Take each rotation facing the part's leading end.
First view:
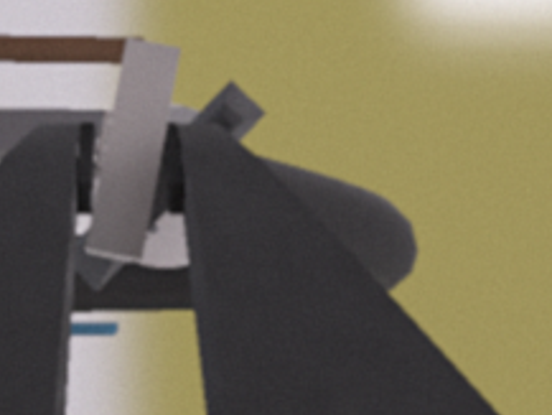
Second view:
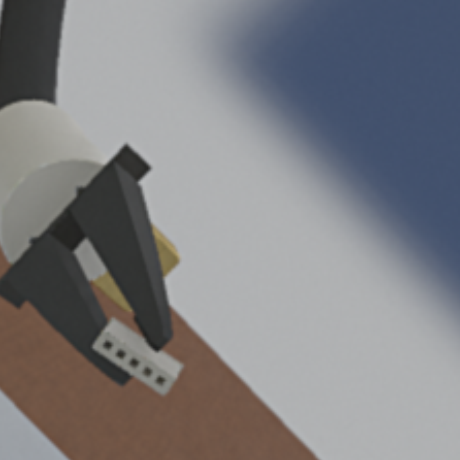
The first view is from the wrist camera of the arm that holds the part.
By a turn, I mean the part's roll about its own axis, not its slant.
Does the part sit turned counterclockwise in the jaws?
yes
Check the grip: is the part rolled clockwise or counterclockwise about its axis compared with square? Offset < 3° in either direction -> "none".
counterclockwise
